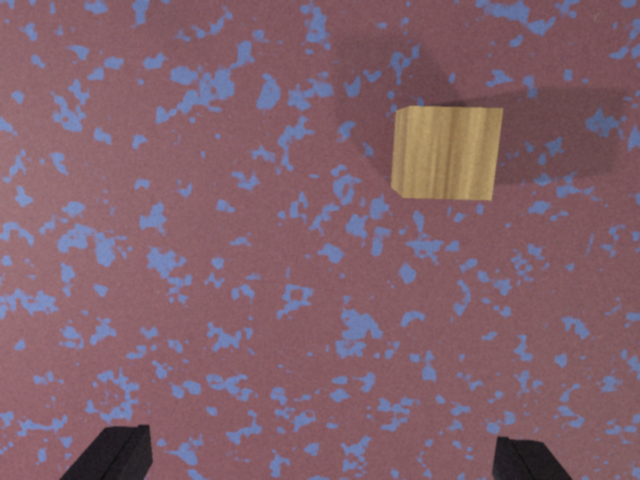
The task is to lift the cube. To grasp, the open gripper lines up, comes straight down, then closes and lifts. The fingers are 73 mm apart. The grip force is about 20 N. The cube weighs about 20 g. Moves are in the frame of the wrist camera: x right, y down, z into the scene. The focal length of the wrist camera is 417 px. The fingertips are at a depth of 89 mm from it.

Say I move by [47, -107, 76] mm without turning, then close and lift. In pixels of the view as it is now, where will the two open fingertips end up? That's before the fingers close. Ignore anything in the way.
[348, 81] and [533, 84]

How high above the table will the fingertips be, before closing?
8 mm

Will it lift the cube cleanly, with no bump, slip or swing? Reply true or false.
false

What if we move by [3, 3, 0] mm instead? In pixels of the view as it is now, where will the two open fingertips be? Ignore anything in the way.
[164, 454] and [505, 466]
